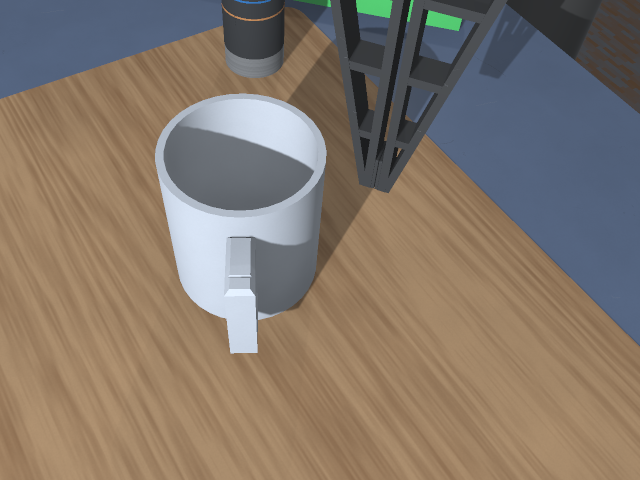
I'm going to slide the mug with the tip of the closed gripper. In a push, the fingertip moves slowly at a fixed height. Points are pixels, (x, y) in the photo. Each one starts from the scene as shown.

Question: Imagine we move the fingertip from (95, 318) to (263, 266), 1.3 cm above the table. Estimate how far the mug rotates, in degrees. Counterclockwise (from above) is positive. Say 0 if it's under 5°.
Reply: 40

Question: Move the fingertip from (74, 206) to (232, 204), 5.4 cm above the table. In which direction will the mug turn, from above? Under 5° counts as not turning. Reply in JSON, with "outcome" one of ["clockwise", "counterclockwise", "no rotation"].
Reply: {"outcome": "no rotation"}

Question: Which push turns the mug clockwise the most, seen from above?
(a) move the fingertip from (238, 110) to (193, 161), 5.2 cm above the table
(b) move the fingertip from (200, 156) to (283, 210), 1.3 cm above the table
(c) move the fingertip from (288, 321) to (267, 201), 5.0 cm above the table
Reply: (b)

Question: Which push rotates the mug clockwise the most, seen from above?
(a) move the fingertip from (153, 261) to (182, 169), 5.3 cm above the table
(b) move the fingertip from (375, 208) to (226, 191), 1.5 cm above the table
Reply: (a)
